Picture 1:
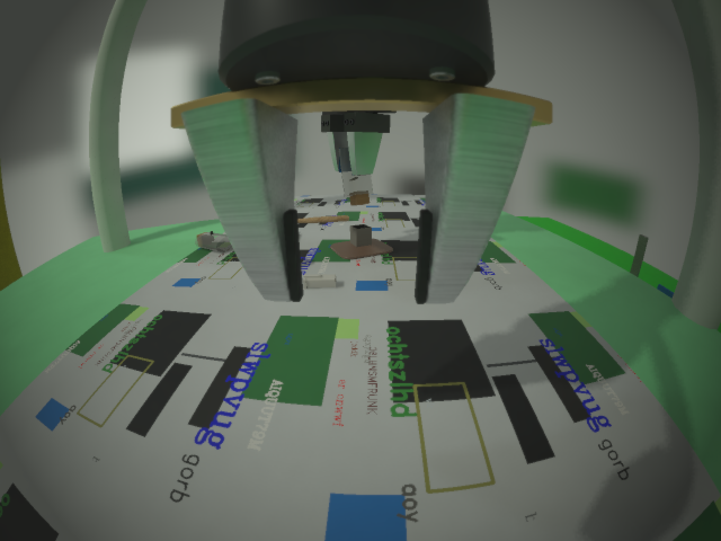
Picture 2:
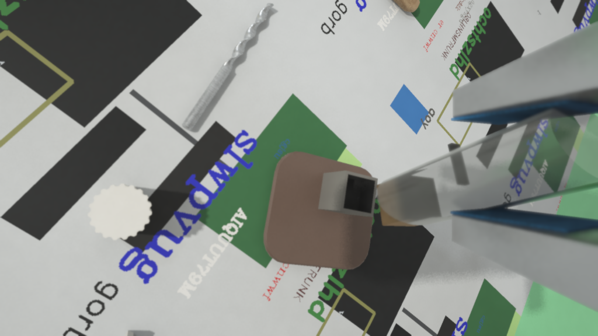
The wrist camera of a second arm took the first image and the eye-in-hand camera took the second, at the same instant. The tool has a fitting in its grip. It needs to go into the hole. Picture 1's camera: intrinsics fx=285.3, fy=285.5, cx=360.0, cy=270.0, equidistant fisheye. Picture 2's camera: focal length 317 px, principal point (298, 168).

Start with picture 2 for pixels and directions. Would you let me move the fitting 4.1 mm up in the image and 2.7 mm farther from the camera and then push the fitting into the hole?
Not yet. Tilt the fitting's rear end 15° down in the image and 2° closer to the camera, pivoting on its tip. Twist it 7° clockwise, as seen from its rear end. Then make that move, and guide it straight in.
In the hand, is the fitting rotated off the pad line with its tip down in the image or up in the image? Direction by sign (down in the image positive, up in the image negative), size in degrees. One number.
19
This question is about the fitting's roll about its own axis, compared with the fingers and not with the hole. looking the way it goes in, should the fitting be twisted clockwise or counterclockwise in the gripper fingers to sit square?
counterclockwise
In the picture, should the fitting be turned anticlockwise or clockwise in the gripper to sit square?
anticlockwise
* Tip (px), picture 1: (360, 204)
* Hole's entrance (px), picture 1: (360, 226)
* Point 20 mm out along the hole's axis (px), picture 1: (360, 206)
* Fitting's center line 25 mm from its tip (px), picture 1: (357, 178)
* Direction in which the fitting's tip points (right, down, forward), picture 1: [0.12, 0.98, 0.17]
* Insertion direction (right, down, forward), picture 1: [0.01, 0.92, 0.39]
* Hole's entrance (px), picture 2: (359, 194)
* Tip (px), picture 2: (394, 206)
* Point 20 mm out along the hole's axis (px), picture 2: (395, 194)
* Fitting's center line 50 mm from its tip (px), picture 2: (570, 150)
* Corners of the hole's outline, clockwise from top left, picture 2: (348, 174), (375, 180), (371, 213), (343, 208)
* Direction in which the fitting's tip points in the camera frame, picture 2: [-0.45, 0.32, 0.83]
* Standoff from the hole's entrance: 22.6 mm
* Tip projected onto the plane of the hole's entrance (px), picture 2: (354, 204)
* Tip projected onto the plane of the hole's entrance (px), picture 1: (360, 227)
